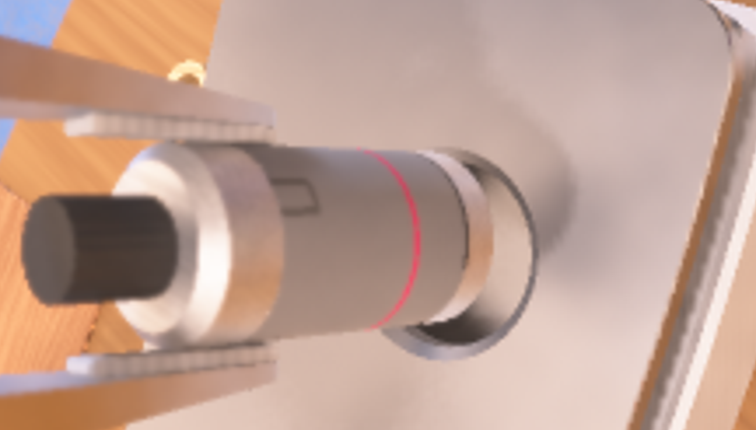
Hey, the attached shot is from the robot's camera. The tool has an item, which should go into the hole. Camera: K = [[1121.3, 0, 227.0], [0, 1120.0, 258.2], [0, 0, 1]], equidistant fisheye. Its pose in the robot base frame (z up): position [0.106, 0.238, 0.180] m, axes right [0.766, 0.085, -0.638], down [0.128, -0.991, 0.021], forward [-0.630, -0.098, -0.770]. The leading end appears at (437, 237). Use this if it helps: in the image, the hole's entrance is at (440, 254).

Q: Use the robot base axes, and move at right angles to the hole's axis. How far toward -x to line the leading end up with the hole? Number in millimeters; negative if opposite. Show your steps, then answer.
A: Move toward the bottom of the picture ≈ 2.4 mm, along [0.15, -0.99, 0.00]
Move further from the camera ≈ 13.2 mm, along [-0.99, -0.15, 0.00]
x: 2.4 × 0.15 + 13.2 × -0.99 = -12.7 mm
Answer: 12.7
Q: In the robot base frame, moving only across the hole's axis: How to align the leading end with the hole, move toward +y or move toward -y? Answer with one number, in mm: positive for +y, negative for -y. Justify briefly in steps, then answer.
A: Move toward the bottom of the picture ≈ 2.4 mm, along [0.15, -0.99, 0.00]
Move further from the camera ≈ 13.2 mm, along [-0.99, -0.15, 0.00]
y: 2.4 × -0.99 + 13.2 × -0.15 = -4.4 mm
Answer: -4.4
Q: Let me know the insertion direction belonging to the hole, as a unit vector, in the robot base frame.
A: [0.00, 0.00, -1.00]
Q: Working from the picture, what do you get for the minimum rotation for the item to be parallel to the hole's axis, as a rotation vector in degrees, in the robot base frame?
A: [-2, 12, 0]
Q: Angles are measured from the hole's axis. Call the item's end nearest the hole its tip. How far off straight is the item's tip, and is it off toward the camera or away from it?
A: 12°, toward the camera
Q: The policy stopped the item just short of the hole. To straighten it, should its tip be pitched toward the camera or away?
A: Its tip should be pitched away from the camera.
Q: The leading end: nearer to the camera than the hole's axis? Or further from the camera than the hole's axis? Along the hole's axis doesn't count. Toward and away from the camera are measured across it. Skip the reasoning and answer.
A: nearer
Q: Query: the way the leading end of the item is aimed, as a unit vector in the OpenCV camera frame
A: [0.78, -0.04, 0.62]
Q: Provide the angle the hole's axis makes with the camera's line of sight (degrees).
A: 29°
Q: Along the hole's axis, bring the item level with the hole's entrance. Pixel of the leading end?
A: (517, 236)
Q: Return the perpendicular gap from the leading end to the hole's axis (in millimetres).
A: 13.4 mm
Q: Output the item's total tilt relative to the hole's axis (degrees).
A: 12°
